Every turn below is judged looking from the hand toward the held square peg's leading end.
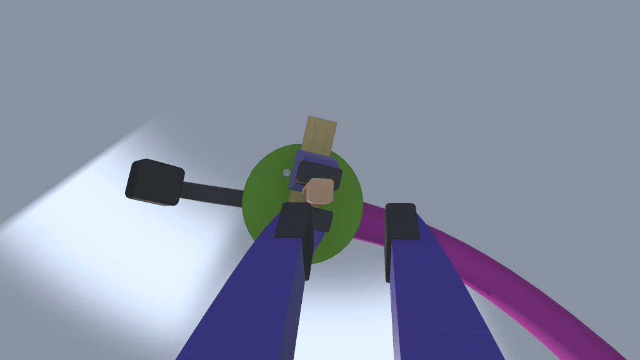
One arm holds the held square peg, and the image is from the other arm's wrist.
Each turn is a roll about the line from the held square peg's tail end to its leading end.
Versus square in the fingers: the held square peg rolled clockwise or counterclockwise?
Clockwise
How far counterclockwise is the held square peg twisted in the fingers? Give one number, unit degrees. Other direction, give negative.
-10.1
